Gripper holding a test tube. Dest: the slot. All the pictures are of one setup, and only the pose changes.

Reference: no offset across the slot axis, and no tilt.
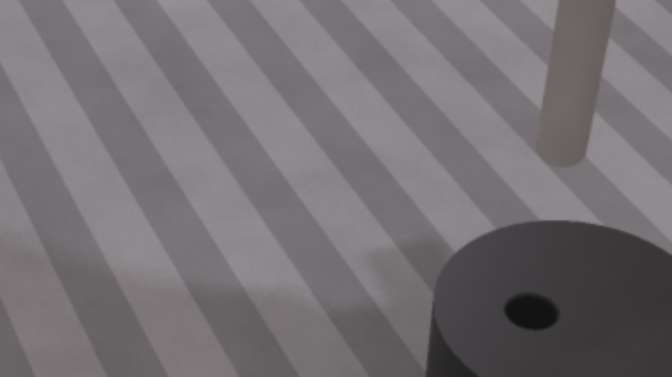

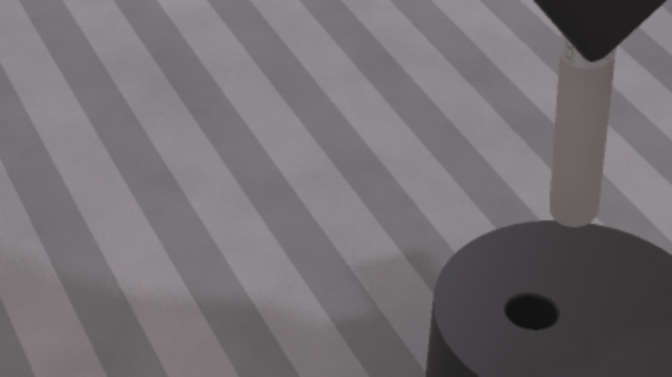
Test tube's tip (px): (573, 212)
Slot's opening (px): (531, 311)

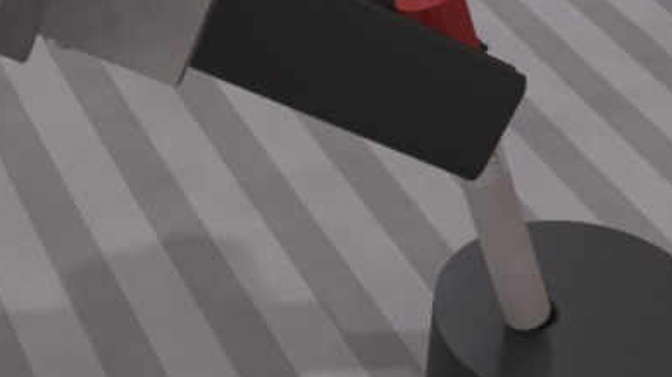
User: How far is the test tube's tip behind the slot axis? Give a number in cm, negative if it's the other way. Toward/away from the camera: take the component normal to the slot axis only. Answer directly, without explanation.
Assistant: -0.39
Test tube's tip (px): (528, 316)
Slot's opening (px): (531, 311)

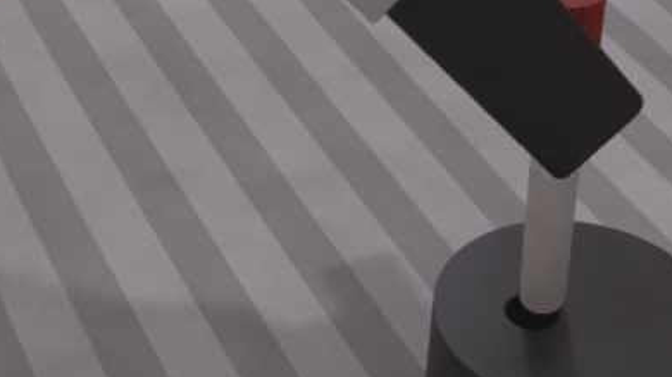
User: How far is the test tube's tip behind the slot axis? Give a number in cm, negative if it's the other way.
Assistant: +0.37
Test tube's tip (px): (541, 299)
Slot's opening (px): (531, 311)
